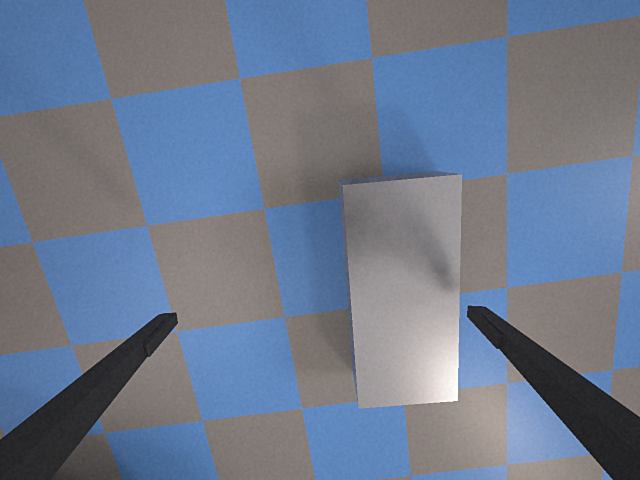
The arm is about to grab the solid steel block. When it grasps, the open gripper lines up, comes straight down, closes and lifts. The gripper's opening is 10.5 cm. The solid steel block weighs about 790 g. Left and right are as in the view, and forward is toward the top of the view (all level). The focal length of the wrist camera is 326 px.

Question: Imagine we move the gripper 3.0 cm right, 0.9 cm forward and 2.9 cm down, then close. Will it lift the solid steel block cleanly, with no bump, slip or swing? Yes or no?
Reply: Yes

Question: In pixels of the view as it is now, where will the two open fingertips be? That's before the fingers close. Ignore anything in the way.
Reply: [270, 266] and [508, 261]
